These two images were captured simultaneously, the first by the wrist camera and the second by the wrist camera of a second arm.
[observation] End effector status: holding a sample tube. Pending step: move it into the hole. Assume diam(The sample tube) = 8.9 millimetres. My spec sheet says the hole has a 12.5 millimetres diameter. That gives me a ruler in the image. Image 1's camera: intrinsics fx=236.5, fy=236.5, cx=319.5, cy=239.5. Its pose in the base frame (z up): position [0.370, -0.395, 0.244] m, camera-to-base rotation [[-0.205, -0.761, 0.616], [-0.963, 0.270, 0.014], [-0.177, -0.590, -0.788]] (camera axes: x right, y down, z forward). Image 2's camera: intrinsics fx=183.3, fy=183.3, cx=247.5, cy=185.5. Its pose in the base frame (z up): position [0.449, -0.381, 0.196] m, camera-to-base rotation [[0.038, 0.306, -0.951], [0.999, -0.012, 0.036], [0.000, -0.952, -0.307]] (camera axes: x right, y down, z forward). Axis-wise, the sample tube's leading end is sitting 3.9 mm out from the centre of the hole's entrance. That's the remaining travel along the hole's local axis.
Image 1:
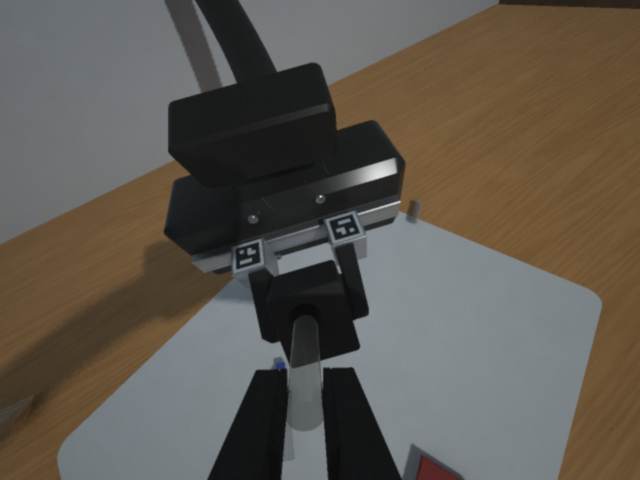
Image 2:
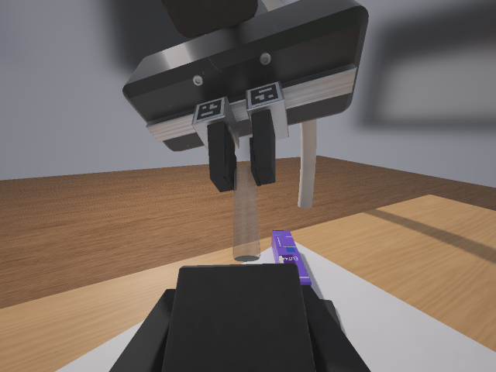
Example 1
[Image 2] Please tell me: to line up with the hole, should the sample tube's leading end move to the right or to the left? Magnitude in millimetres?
0.0 mm
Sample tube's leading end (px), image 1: [305, 324]
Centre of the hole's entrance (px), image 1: [305, 318]
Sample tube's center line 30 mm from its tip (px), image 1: [305, 395]
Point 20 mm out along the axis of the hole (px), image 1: [305, 355]
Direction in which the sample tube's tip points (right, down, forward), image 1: [-0.06, -0.25, 0.97]
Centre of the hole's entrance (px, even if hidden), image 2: [247, 272]
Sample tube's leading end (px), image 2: [246, 258]
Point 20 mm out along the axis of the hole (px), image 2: [245, 212]
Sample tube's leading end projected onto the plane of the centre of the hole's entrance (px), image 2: [247, 272]
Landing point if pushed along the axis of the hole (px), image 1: [305, 318]
